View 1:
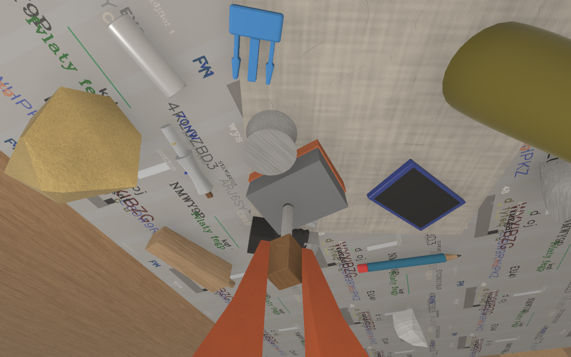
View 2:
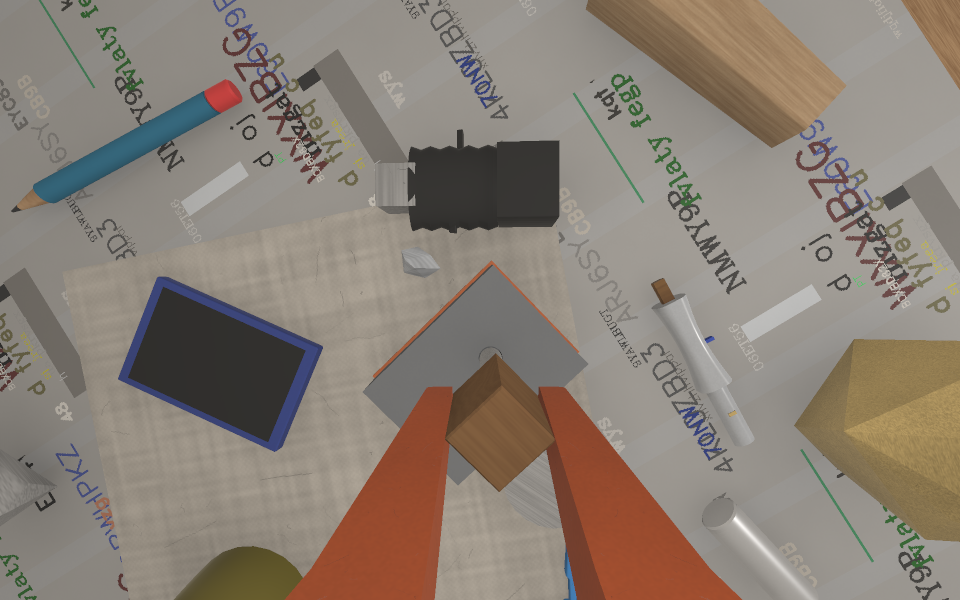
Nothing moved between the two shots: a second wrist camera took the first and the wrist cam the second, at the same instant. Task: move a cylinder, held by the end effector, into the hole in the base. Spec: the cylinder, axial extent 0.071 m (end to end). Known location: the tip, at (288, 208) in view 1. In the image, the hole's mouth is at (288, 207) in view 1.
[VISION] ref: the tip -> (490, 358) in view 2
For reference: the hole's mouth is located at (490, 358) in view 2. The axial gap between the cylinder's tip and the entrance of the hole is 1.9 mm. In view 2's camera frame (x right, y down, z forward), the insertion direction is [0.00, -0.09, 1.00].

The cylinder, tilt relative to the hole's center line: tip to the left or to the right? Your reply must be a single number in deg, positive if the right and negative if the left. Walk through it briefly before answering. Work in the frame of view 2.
Tip at (490, 358)
50 mm back along its center line: (496, 405)
If it were straight, that would be at (495, 402)
The difference has a component of 0.5 px to the right
At about 3.76 px/mm, that's 0.5 / 3.76 = 0.1 mm
Its tail end leans asin(0.1 / 50) = 0° that way
Answer: 0
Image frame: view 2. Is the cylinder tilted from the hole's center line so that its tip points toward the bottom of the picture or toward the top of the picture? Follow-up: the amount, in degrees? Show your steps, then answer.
Tip at (490, 358)
50 mm back along its center line: (496, 405)
If it were straight, that would be at (495, 402)
The difference has a component of 3.8 px toward the bottom of the picture
At about 3.66 px/mm, that's 3.8 / 3.66 = 1.0 mm
Its tail end leans asin(1.0 / 50) = 1° that way, so its tip points toward the top of the picture
Answer: up, 1 degree
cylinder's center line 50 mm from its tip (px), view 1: (285, 254)
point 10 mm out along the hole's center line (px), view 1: (287, 214)
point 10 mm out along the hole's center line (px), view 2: (491, 364)
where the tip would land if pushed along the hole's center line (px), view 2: (490, 357)
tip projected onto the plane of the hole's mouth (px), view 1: (288, 207)
